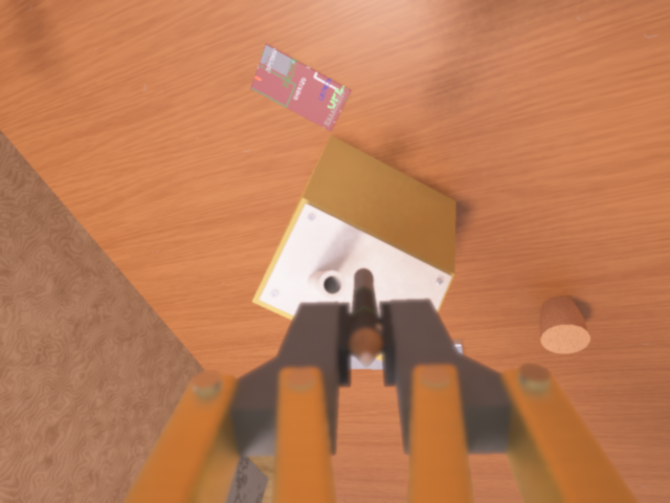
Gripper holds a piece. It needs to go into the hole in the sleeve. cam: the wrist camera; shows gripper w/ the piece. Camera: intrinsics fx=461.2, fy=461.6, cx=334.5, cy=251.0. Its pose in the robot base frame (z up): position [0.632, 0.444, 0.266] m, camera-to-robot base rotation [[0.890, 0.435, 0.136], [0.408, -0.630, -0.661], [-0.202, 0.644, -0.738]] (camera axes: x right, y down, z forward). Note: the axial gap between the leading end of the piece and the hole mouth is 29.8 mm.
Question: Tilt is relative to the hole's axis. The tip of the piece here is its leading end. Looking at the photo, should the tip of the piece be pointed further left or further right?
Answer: It should be pointed further left.
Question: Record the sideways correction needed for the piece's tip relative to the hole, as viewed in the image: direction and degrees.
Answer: Left, 13.0°
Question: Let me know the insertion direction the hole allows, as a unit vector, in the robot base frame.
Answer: [0.00, -0.75, -0.66]
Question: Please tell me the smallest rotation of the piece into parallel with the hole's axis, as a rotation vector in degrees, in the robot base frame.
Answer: [-14, 5, -6]
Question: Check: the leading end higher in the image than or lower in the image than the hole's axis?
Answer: Higher
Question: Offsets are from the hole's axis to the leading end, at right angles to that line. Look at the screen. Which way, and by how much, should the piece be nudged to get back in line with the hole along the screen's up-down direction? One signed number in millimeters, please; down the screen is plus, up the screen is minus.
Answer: +3.5 mm
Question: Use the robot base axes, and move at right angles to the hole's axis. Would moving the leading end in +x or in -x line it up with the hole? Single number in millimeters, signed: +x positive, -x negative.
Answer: -4.2
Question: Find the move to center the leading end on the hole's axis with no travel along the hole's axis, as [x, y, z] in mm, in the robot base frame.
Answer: [-4.2, -3.9, 4.4]
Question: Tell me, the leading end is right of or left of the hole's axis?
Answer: Right
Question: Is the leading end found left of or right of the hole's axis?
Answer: Right
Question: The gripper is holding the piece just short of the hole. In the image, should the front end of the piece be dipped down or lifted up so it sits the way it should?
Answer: down
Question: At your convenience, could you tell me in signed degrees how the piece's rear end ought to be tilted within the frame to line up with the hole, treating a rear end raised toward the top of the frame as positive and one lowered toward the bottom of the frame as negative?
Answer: +8.7°
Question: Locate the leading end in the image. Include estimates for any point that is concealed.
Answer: (363, 277)
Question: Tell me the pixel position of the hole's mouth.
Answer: (332, 284)
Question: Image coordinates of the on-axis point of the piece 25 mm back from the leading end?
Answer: (364, 290)
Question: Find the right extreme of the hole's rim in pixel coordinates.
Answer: (341, 284)
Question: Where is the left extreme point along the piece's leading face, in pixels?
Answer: (356, 276)
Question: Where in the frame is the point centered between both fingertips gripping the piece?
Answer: (365, 319)
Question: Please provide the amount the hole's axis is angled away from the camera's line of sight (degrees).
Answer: 9.7
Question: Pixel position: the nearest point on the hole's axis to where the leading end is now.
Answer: (346, 287)
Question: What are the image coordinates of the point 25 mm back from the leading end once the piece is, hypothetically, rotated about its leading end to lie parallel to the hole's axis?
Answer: (382, 278)
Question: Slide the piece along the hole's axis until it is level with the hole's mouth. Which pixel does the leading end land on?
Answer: (347, 276)
